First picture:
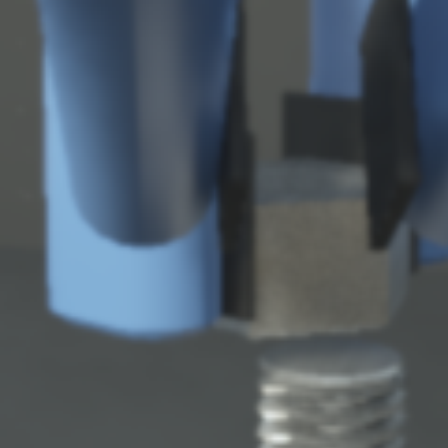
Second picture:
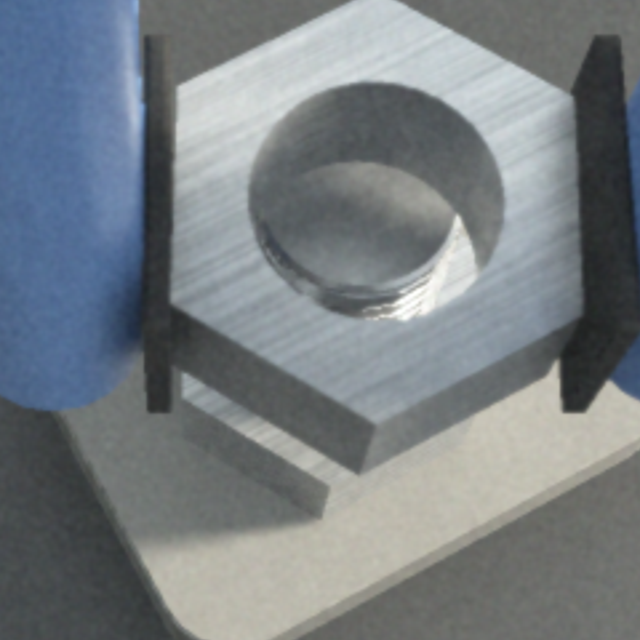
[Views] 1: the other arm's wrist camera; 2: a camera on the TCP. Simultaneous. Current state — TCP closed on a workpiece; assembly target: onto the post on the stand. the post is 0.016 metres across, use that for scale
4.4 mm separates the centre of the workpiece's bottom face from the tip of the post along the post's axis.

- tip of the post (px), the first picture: (331, 356)
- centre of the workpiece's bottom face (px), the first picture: (280, 302)
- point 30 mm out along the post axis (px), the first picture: (332, 75)
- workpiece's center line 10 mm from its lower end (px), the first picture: (280, 212)
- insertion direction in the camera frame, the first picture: [0.01, 0.99, 0.13]
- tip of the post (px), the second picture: (359, 191)
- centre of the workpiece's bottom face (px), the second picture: (359, 269)
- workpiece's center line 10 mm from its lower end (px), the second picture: (371, 218)
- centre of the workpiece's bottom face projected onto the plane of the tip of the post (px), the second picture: (354, 290)
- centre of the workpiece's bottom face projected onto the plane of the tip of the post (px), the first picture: (280, 342)

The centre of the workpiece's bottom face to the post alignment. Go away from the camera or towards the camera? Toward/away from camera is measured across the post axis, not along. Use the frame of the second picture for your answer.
away
